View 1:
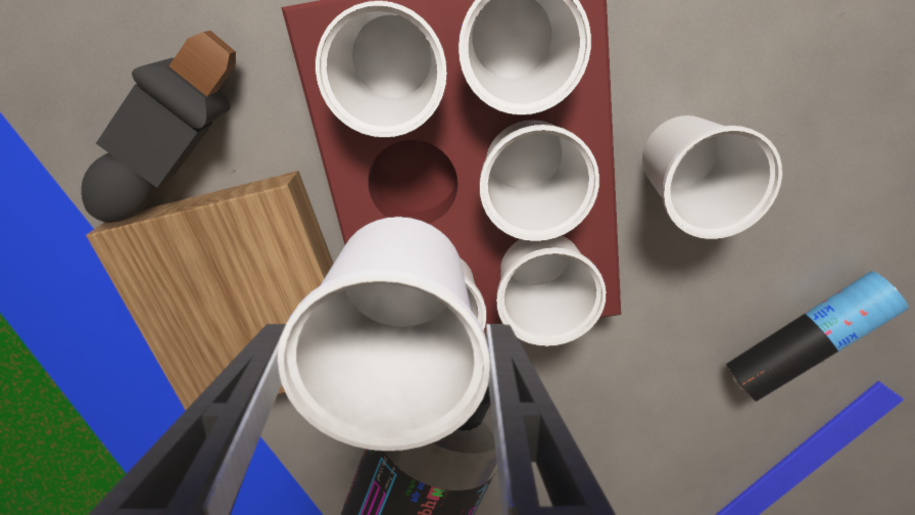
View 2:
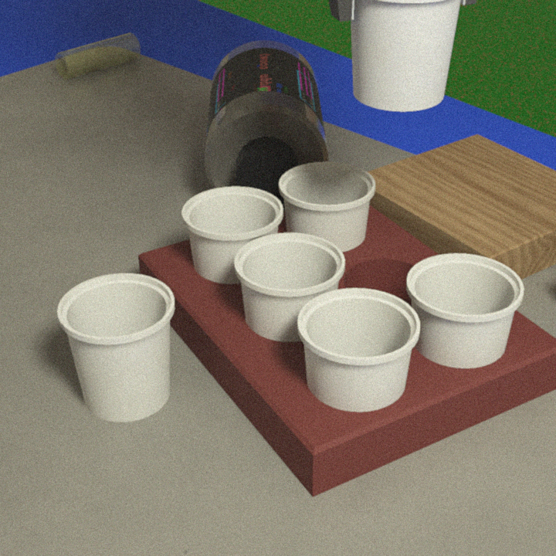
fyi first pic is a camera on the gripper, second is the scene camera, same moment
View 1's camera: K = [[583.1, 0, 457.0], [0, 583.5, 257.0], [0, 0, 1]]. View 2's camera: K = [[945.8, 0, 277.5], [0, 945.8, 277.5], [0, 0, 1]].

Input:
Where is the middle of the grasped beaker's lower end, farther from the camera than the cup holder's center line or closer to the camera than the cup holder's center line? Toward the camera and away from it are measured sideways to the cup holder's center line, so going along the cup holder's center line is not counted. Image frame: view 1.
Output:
Closer

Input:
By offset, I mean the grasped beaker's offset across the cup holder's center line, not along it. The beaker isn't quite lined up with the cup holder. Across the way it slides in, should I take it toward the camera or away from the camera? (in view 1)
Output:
away
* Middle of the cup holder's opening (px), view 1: (413,184)
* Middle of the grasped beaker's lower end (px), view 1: (400,275)
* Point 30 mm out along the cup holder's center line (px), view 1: (407,217)
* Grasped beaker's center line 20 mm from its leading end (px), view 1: (392,322)
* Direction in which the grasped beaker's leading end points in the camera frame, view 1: [-0.01, -0.42, 0.91]
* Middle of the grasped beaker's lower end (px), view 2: (398,93)
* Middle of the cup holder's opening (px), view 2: (386,281)
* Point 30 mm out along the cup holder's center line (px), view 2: (391,205)
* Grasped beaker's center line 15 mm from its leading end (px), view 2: (401,45)
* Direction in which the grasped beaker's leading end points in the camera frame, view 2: [0.00, 0.84, 0.55]
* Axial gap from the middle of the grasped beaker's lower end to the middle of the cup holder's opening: 70.0 mm
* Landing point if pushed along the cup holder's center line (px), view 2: (386,285)
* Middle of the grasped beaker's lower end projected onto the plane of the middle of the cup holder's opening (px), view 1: (415,178)
